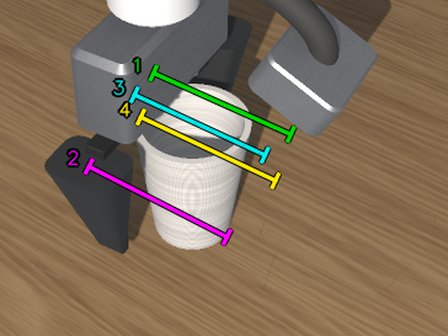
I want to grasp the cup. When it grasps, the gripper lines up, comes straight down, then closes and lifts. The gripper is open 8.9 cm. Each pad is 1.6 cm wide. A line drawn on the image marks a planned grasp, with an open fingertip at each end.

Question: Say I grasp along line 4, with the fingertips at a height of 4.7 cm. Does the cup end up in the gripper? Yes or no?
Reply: Yes
